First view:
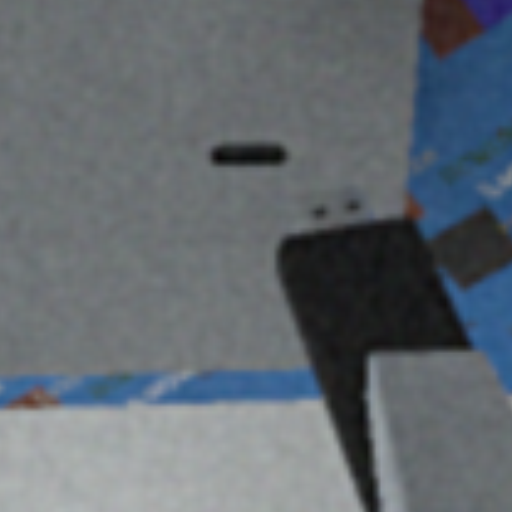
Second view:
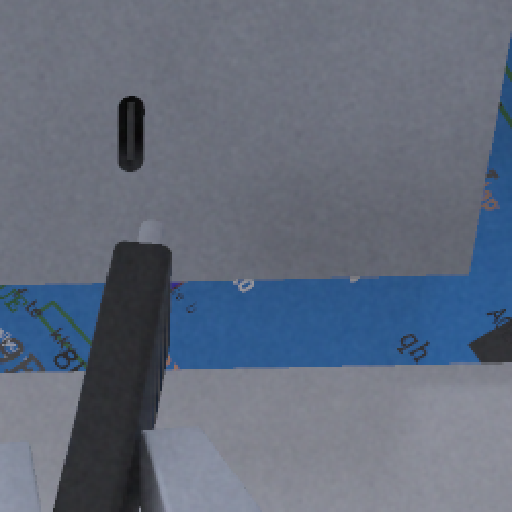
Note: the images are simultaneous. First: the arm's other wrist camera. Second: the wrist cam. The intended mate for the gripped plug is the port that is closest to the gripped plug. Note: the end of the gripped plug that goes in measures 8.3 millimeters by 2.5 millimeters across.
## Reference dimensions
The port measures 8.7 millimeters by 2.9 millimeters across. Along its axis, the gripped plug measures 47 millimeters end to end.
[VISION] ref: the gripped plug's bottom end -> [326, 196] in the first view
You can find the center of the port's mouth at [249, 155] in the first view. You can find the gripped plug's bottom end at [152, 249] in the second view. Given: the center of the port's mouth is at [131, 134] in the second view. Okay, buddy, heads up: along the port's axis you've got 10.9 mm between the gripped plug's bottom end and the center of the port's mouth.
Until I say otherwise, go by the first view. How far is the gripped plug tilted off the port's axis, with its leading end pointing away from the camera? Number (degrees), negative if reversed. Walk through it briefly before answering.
If it were straight, the gripped plug would be seen about 35° from end-on
It's seen about 48° from end-on
Its back end leans 48 - 35 = 13° farther from the camera, so its leading end points closer to the camera
So: -13

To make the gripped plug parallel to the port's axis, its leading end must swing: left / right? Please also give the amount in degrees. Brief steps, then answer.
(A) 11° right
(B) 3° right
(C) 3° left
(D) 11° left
Leading end at [326, 196]
20 mm back along its center line: [383, 336]
If it were straight, that would be at [342, 314]
The difference has a component of 39.8 px right
At about 10.24 px/mm, that's 39.8 / 10.24 = 3.9 mm
Its back end leans asin(3.9 / 20) = 11° that way, so its leading end points left
So: A

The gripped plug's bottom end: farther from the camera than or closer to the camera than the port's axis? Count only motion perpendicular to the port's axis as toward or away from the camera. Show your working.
The first view: leading end at [326, 196], port at [249, 155]
The second view: leading end at [152, 249], port at [131, 134]
Let g be the gap along the axis, d the offset away from the first view's camera, and s the offset to the right in the first view
s ≈ 7.9 mm
In the first view it looks 4.7 mm out along the axis: 0.54 g + 0.84 d - 0.04 s = 4.7
In the second view it looks 1.2 mm across the axis (right is positive): -1.0 d + 0.01 s = 1.2
Solving: g = 11.0 mm, d = -1.1 mm
So: Closer

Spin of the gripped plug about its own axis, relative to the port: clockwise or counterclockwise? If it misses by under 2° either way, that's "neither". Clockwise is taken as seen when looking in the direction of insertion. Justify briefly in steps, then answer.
Across its leading end, its midline runs from [289, 202] to [363, 190]
Matched to the port, that would run from [289, 202] to [363, 190]
So it's rolled about 0°
So: neither
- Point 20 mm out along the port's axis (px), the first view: [257, 263]
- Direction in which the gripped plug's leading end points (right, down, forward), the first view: [-0.29, -0.80, 0.52]
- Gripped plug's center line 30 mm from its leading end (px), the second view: [107, 466]
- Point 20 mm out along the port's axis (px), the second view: [139, 225]
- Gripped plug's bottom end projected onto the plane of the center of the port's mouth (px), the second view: [147, 200]
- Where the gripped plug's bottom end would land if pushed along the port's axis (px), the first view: [318, 140]
